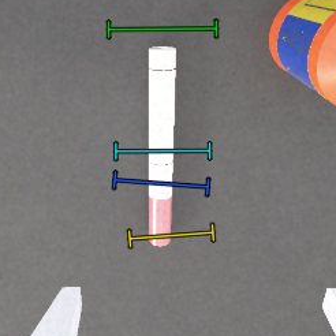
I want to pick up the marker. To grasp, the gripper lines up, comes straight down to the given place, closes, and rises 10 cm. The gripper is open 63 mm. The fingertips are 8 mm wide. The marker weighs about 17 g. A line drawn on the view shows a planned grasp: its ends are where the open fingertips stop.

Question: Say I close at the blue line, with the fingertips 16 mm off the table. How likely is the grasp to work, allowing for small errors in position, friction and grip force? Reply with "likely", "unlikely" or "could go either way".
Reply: unlikely
